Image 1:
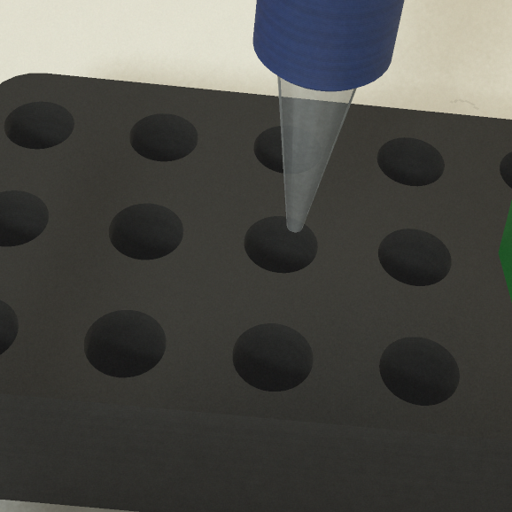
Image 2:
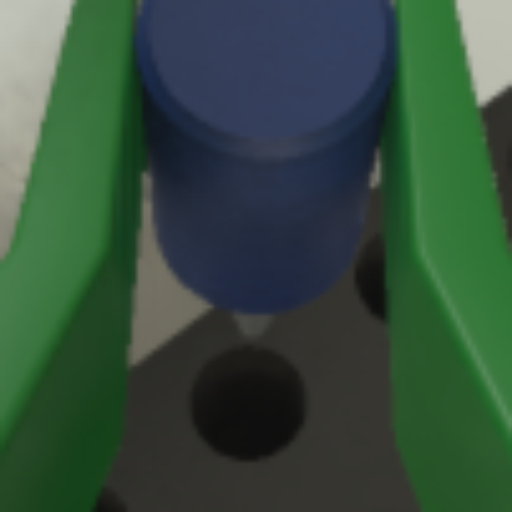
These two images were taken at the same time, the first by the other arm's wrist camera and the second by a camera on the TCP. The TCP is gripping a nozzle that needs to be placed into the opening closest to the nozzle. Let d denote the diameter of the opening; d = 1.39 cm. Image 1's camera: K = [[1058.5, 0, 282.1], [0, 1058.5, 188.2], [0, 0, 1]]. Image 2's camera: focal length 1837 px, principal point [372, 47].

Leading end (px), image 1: [294, 226]
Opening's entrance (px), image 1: [272, 356]
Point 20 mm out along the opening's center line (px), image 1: [282, 284]
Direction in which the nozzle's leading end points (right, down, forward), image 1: [-0.10, 0.71, 0.70]
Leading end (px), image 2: [252, 326]
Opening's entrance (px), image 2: [248, 402]
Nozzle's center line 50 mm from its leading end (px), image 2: [262, 140]
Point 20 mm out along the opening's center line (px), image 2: [248, 349]
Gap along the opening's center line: 32.3 mm
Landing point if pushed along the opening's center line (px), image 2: [251, 415]
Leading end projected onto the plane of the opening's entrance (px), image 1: [277, 349]

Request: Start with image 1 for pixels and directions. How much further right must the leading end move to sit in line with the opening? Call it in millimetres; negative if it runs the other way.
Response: -0.6

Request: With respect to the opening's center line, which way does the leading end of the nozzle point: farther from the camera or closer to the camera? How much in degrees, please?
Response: Closer, 2.2 degrees

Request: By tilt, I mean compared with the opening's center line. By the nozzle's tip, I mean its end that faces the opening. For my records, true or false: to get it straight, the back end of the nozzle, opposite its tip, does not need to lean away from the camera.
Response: True

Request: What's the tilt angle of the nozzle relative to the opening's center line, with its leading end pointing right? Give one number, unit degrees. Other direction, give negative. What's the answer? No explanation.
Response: -0.5

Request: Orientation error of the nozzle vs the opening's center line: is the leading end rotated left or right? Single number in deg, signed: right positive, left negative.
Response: -0.5

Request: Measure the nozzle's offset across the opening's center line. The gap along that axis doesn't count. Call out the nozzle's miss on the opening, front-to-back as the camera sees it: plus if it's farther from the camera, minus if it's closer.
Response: +1.5 mm

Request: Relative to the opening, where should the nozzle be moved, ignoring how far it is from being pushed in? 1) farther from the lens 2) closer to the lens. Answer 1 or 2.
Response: 2
